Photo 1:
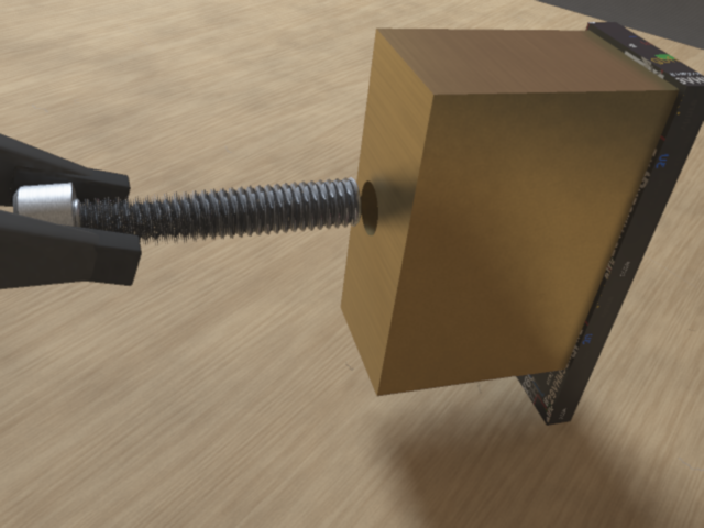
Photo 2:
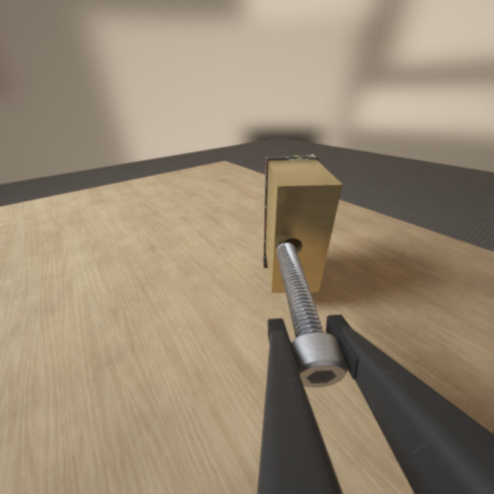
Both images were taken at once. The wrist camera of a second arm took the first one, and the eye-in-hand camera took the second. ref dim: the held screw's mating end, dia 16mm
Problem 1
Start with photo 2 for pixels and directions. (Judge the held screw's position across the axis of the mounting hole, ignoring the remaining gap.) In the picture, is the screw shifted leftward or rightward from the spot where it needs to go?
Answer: It's shifted leftward.
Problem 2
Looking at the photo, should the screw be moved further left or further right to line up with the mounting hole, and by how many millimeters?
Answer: Further right, 5 mm
